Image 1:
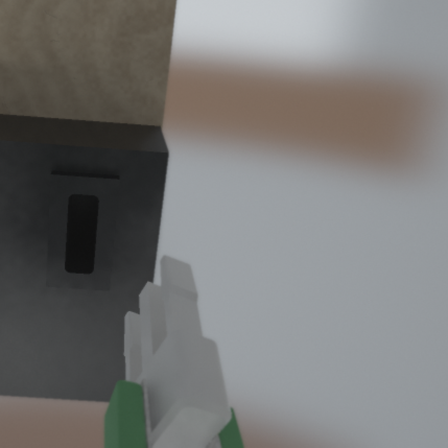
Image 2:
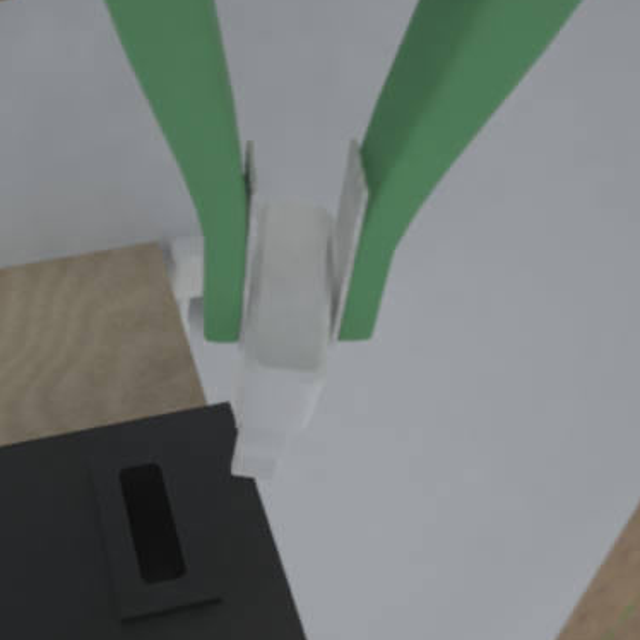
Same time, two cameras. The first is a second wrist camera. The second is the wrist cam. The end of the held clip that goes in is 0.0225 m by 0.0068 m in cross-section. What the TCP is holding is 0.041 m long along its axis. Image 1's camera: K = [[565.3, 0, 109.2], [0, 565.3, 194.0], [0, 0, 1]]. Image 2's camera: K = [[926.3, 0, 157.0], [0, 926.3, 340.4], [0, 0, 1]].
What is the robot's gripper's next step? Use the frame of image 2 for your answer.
Swing the held clip's rear end 2° left and 9° away from the camera, pivoting on its tip. Roll it 20° counterclockwise, as seen from its rear end. Move the held clip 17.7 mm left and 5.3 mm toward the camera. Then push it straight in.

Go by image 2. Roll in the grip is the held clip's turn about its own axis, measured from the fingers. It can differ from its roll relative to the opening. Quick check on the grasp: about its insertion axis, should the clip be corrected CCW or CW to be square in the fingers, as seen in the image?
CCW

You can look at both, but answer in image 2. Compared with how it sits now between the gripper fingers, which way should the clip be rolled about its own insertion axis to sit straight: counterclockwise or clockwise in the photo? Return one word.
counterclockwise
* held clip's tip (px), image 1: (156, 291)
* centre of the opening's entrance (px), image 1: (81, 235)
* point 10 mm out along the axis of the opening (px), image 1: (79, 252)
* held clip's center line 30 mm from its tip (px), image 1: (166, 400)
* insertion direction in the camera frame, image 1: [0.00, -0.37, 0.93]
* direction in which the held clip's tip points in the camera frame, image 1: [0.02, -0.51, 0.86]
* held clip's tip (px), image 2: (257, 418)
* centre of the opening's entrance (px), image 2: (151, 520)
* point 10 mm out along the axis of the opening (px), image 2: (149, 494)
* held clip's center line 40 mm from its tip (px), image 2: (291, 287)
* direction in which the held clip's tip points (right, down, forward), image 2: [-0.01, 0.48, 0.88]
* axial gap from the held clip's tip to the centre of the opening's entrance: 27.3 mm
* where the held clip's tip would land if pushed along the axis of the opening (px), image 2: (248, 499)
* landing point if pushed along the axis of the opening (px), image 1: (149, 238)

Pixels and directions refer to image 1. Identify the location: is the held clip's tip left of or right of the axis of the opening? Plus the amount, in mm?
right, 18.4 mm
